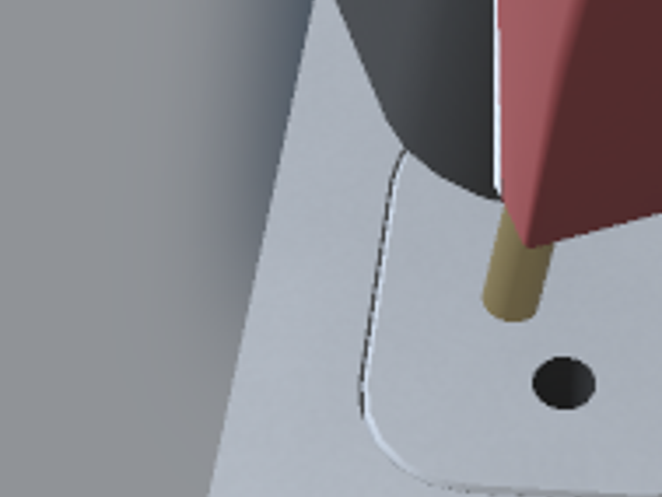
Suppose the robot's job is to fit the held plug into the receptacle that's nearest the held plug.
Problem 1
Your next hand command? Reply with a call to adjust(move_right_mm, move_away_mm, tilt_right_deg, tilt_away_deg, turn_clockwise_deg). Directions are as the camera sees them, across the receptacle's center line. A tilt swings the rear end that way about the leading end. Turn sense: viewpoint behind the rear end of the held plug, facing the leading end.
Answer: adjust(8.1, -1.1, -10, -5, 23)
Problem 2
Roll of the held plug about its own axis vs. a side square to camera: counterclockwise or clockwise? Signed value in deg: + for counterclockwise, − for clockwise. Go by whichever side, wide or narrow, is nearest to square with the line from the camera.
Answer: 28
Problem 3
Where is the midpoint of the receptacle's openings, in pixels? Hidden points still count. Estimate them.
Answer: x=569, y=285
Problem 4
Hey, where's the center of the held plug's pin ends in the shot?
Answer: x=469, y=215
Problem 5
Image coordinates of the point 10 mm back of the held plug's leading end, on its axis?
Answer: x=490, y=121
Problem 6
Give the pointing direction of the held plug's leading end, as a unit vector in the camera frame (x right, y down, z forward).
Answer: [-0.18, 0.82, 0.54]
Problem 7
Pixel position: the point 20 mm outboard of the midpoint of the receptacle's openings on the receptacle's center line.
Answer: x=575, y=111
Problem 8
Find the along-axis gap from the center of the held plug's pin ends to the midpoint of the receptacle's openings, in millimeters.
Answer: 7
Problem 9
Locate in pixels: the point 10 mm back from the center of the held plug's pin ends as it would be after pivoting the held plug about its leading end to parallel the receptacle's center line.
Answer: x=467, y=127
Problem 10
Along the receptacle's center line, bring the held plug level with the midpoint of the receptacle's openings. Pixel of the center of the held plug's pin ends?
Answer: x=469, y=273
